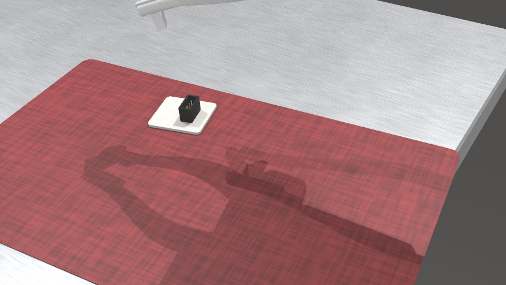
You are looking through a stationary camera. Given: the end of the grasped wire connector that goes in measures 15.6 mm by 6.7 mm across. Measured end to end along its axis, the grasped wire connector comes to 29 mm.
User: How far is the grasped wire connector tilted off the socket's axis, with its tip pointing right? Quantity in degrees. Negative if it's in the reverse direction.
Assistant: 15

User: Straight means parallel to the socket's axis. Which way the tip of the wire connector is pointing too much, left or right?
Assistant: It points too much to the right.

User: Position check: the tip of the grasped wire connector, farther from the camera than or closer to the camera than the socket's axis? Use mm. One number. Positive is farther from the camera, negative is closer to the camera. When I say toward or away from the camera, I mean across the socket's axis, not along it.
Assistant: -1

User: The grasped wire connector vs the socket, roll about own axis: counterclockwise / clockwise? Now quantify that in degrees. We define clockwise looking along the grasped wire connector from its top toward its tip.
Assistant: counterclockwise, 24°

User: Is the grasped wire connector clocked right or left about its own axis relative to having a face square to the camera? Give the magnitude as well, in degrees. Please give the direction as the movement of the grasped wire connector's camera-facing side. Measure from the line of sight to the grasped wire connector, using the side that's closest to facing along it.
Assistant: left, 13°

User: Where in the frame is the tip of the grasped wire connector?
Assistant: (162, 23)

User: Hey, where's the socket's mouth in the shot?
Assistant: (188, 102)

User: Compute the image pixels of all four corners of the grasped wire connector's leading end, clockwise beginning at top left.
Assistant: (158, 19), (166, 16), (167, 28), (158, 31)

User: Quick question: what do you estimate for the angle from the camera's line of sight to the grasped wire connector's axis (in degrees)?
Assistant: 61°

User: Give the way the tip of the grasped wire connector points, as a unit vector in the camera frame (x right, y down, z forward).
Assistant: [0.29, 0.68, 0.67]

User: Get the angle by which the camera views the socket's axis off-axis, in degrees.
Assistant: 56°

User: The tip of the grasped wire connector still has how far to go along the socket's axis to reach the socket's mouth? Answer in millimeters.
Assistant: 70 mm

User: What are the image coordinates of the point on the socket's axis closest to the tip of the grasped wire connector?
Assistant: (177, 21)

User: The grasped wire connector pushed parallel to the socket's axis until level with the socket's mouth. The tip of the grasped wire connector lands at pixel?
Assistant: (175, 104)
